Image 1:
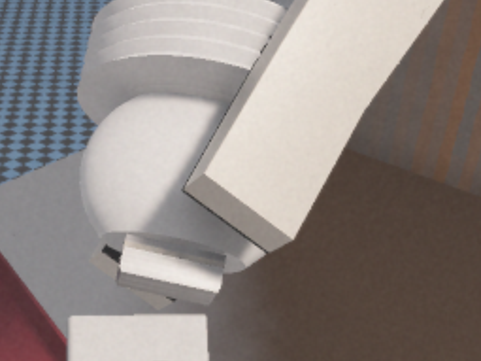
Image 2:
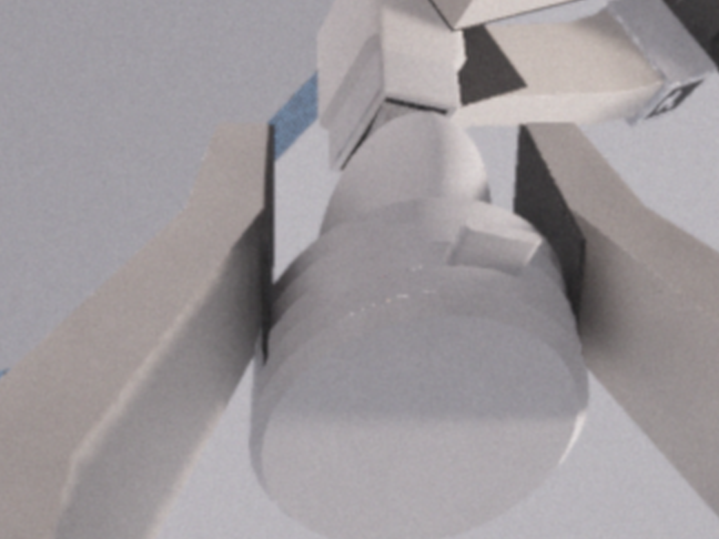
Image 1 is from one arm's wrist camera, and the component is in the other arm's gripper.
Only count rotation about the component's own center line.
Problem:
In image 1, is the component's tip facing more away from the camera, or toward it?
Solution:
Toward

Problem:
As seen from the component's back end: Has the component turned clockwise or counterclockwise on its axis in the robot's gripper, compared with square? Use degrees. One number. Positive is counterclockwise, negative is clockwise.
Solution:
-17

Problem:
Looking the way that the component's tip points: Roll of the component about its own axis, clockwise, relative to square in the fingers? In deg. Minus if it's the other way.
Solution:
17
